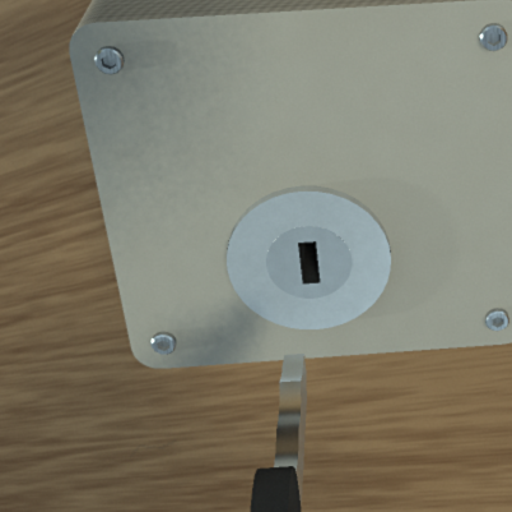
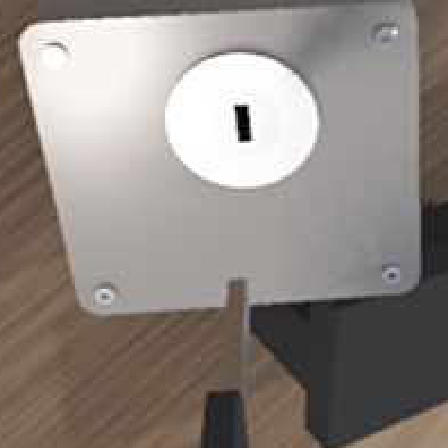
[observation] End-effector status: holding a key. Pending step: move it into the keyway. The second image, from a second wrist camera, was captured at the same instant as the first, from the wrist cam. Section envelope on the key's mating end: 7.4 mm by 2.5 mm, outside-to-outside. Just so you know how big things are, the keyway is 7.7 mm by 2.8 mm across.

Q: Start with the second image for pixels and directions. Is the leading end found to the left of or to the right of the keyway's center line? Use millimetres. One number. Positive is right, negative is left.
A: 1.3
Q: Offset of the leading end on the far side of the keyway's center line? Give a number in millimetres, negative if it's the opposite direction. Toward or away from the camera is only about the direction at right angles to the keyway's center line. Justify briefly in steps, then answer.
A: The second image: leading end at (240, 286), keyway at (243, 123)
The first image: leading end at (295, 361), keyway at (309, 262)
Let g be the gap along the axis, d the offset away from the second image's camera, and s the offset to the right in the second image
s ≈ 1.3 mm
In the second image it looks 23.6 mm out along the axis: 0.48 g + 0.88 d - 0.01 s = 23.6
In the first image it looks 12.5 mm out along the axis: 0.54 g - 0.84 d - 0.02 s = 12.5
Solving: g = 35.1 mm, d = 7.7 mm
Answer: 7.7
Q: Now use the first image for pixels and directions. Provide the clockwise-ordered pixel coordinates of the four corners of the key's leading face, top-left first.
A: (284, 354), (304, 353), (305, 367), (285, 369)
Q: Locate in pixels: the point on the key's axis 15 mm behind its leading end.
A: (290, 439)
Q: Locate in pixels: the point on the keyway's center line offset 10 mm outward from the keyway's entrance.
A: (307, 298)
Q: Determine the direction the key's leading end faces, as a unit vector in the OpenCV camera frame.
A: [-0.07, -0.48, 0.88]
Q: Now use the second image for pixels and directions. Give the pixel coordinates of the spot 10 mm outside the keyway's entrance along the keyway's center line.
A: (241, 152)
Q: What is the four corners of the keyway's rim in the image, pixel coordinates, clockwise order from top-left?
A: (232, 103), (249, 102), (253, 142), (237, 143)
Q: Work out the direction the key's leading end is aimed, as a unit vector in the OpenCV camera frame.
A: [-0.07, -0.53, 0.85]
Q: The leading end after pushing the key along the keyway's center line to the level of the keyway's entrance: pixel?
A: (247, 161)
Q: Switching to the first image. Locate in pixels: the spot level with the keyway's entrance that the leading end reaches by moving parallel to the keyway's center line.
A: (304, 220)
